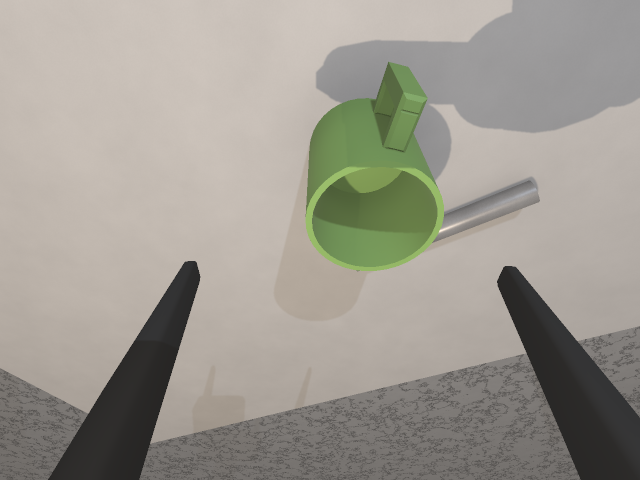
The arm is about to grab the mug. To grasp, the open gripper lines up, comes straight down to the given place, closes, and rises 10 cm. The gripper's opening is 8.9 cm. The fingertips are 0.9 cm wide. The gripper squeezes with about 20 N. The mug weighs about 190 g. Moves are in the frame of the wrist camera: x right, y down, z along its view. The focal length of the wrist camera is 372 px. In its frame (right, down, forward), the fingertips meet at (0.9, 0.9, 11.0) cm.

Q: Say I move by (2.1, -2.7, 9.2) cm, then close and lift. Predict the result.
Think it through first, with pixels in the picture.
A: Open fingertips: (293, 205) and (457, 208)
Their height above the table: 7.8 cm
Way in: clear.
The fingers overlap it by 0.6 cm from their tips.
Width at the pads: 7.2 cm
Once gripped, the pads press on it about 10° from head-on.
Weight: about 190 g
Center of mass: (368, 168), 0.8 cm horizontally from the middle of where it's gripped
The pads can hold that.
Answer: It's held firmly, and lifts cleanly.

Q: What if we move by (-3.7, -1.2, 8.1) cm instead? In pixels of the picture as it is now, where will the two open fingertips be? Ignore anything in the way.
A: (177, 233) and (351, 236)

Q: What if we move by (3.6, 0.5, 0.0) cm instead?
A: (321, 287) and (622, 291)

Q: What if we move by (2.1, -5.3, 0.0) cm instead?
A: (270, 89) and (571, 95)

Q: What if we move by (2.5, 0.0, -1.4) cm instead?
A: (277, 273) and (621, 279)

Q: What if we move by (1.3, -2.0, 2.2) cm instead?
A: (256, 209) and (506, 213)

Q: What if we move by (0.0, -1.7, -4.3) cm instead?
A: (119, 193) and (616, 202)

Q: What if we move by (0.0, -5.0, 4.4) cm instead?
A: (233, 139) and (448, 143)

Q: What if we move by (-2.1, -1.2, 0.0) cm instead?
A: (125, 229) and (427, 234)
